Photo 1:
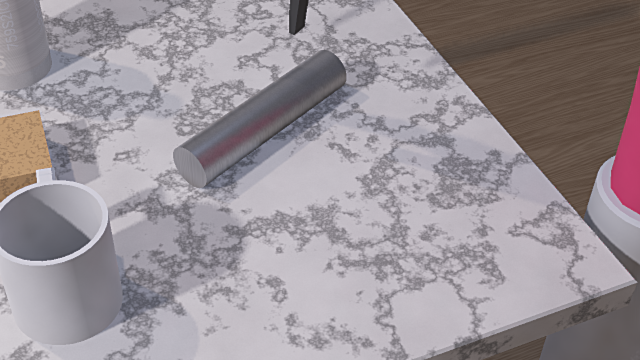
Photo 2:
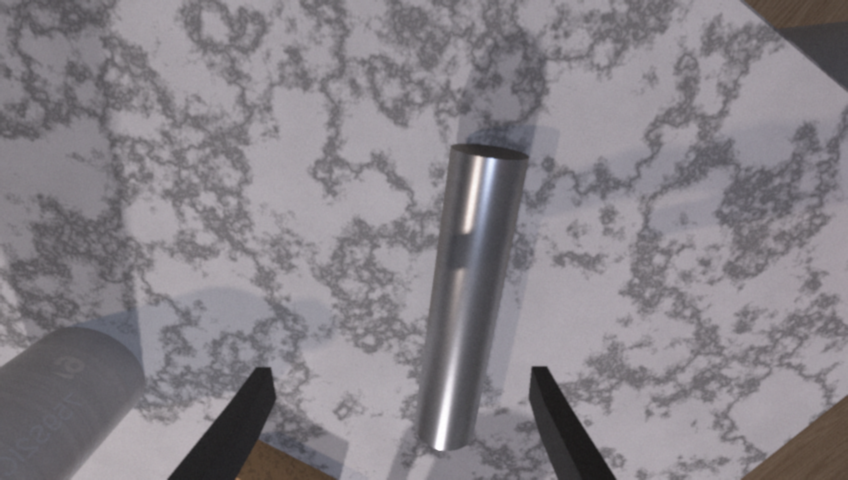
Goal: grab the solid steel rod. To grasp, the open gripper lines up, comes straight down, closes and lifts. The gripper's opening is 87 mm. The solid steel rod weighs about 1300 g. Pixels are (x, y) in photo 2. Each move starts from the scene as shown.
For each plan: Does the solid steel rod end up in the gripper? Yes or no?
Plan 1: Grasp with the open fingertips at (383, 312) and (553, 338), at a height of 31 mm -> No
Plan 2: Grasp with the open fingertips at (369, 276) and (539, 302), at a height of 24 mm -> No
